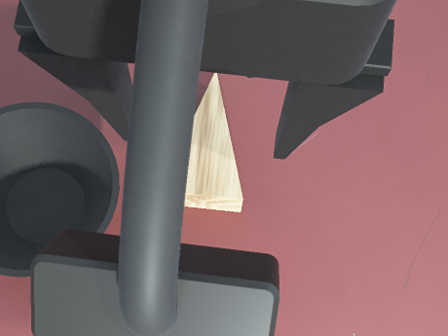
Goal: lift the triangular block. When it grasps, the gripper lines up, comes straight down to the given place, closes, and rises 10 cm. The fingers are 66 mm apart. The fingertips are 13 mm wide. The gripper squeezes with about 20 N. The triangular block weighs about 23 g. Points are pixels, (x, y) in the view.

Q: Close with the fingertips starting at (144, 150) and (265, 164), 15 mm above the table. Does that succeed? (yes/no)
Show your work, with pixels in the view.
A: Way in: clear.
The fingers overlap it by 10 mm from their tips.
Width at the pads: 32 mm
Once gripped, the pads press on it about 15° from head-on.
Weight: about 23 g
Center of mass: (206, 159), 0 mm horizontally from the middle of where it's gripped
The pads can hold that.
Answer: yes
